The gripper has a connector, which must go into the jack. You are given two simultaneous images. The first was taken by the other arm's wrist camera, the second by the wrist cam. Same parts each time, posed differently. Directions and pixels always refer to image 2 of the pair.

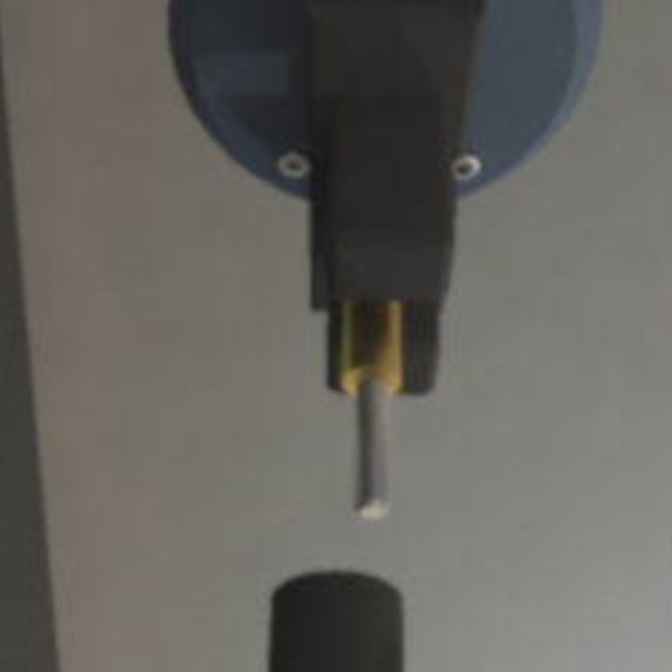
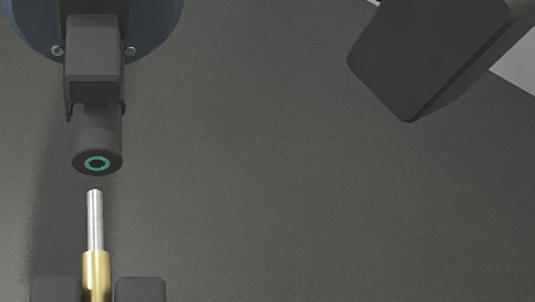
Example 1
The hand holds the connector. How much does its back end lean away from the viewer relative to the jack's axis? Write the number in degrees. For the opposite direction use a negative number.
0.0
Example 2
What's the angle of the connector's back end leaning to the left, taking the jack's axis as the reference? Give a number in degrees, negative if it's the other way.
-1.1
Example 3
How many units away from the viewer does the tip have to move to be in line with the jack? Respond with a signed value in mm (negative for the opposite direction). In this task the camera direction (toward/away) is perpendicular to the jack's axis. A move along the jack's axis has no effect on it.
3.8
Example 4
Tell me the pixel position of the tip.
(94, 191)
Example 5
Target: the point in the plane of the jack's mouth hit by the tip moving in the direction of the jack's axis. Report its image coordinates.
(94, 156)
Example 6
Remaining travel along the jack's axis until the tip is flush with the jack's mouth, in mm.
11.2 mm

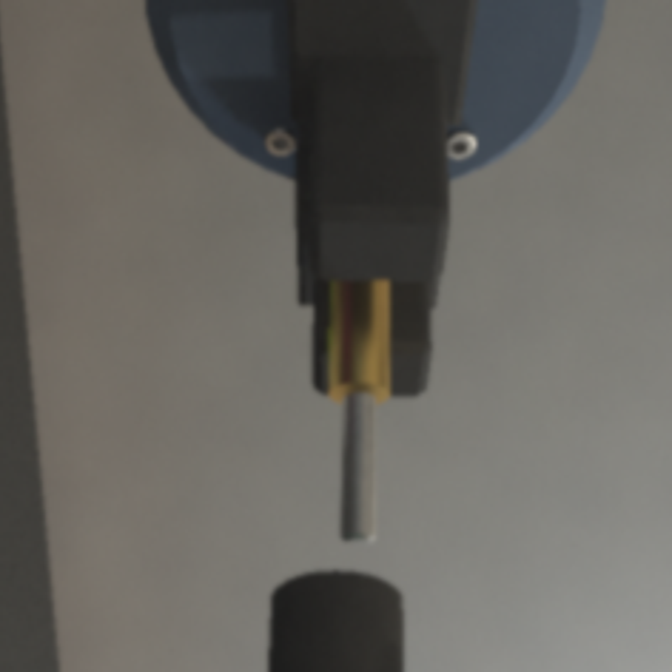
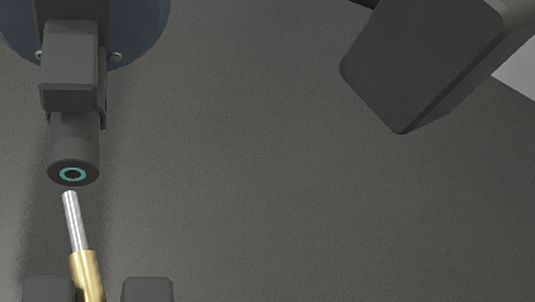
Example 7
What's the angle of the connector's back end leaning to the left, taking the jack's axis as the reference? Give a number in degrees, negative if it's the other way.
-12.6
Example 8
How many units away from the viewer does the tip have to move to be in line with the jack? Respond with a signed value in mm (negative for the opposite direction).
2.2
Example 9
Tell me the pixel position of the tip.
(68, 192)
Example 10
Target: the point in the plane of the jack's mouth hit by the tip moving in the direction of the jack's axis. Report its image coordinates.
(70, 169)
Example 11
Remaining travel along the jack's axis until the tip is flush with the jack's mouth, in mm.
7.1 mm

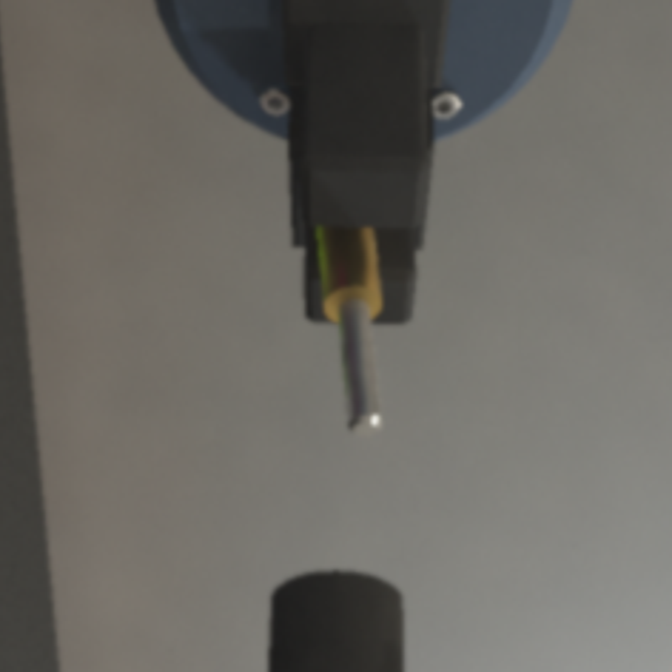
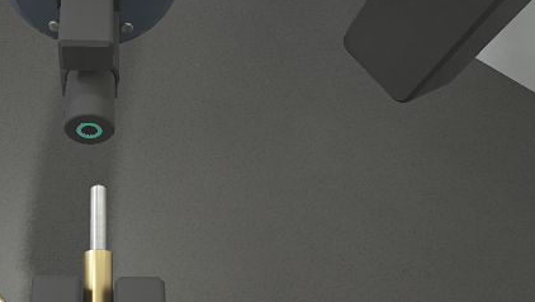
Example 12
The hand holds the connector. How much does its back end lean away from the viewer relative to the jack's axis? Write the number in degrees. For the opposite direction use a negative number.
5.1
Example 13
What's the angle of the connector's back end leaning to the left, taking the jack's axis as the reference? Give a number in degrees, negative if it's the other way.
-0.7
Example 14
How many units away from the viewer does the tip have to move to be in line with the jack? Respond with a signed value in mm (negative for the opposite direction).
3.0
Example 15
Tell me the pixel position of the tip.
(98, 187)
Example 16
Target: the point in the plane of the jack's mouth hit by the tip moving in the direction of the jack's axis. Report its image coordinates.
(99, 124)
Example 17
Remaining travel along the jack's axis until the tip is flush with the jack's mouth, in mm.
20.2 mm
